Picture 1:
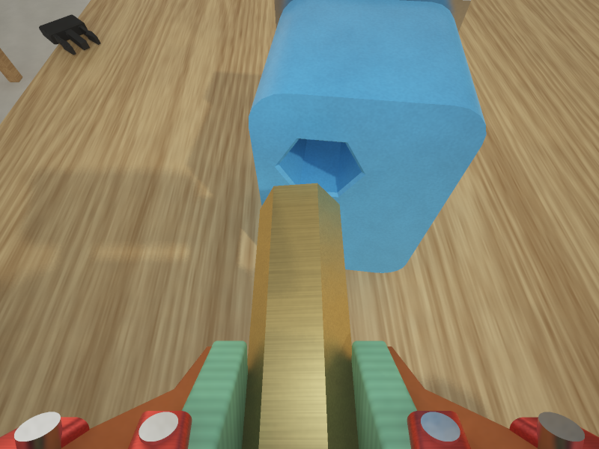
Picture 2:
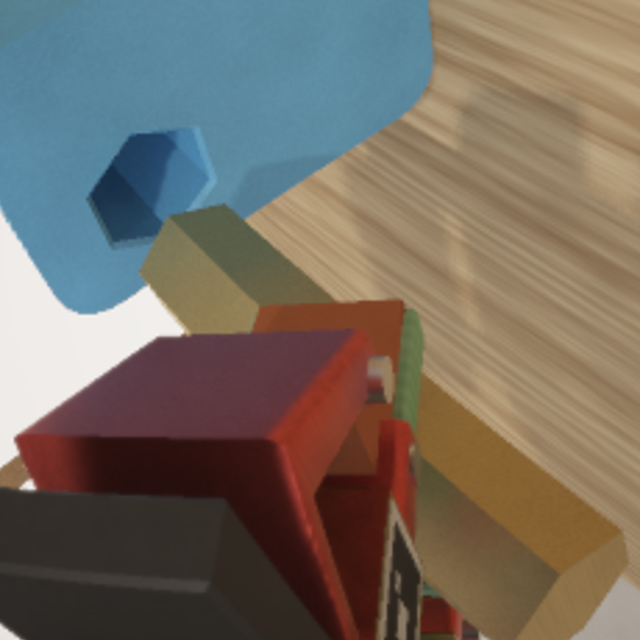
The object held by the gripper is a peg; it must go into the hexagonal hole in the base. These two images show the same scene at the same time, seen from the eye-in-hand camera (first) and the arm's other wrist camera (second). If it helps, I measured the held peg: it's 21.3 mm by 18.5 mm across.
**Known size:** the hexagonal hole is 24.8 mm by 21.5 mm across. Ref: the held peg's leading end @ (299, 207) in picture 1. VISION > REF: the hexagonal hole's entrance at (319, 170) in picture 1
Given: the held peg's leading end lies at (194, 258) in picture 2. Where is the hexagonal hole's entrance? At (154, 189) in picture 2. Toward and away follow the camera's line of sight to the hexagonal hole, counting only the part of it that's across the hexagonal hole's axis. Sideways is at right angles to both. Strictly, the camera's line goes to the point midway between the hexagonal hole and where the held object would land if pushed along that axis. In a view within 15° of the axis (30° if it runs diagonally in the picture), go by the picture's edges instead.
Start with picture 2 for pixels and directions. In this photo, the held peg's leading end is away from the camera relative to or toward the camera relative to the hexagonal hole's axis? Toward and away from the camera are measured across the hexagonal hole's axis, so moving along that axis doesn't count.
away

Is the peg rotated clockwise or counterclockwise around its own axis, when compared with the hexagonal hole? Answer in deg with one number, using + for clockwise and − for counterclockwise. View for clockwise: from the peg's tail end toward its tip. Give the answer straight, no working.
-6

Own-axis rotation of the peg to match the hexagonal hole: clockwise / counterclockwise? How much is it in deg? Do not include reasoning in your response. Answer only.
clockwise, 6°

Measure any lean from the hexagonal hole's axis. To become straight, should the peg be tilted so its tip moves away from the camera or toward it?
It should be tilted so its tip moves toward the camera.

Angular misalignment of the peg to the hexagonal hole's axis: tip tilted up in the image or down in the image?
down

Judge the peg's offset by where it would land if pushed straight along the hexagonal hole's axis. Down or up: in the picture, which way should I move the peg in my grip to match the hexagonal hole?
up
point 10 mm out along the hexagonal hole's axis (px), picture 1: (316, 197)
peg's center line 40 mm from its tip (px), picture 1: (299, 370)
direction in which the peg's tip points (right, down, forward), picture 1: [0.00, -0.84, 0.54]
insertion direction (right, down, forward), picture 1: [0.12, -0.83, 0.54]
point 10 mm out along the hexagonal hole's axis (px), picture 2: (181, 218)
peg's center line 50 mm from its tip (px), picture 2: (376, 433)
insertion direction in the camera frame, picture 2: [-0.72, -0.52, 0.46]
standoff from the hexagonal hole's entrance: 15.3 mm
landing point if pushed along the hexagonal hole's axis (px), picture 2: (152, 211)
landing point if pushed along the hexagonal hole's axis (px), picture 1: (305, 165)
